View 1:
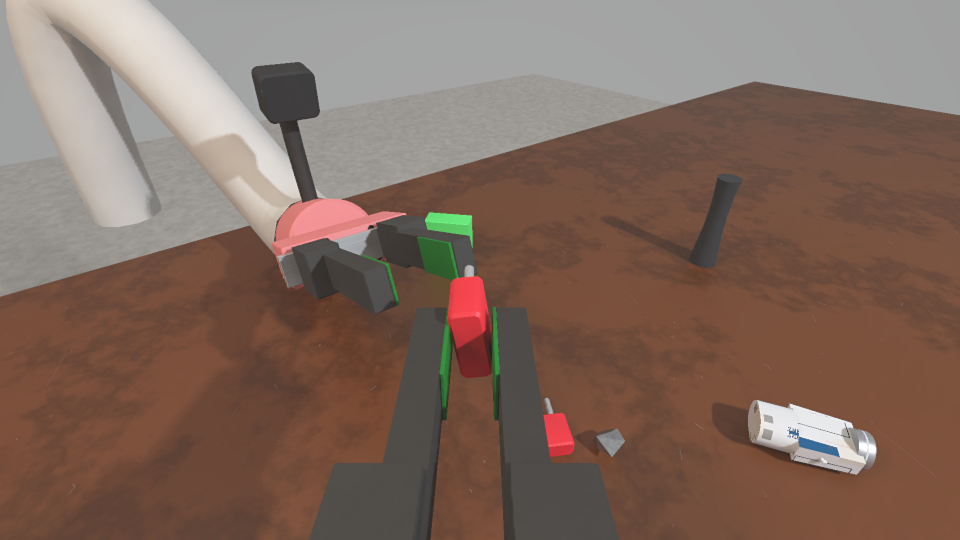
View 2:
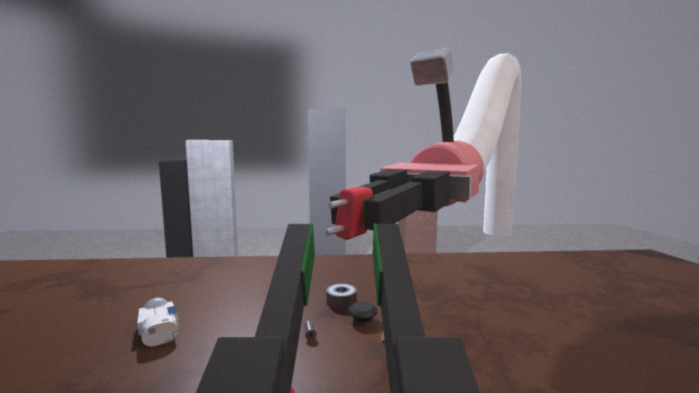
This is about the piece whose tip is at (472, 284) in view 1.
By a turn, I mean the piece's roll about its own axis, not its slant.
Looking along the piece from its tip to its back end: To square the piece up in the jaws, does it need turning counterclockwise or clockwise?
Counterclockwise

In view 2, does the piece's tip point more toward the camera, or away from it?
Toward

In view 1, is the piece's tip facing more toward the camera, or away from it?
Away
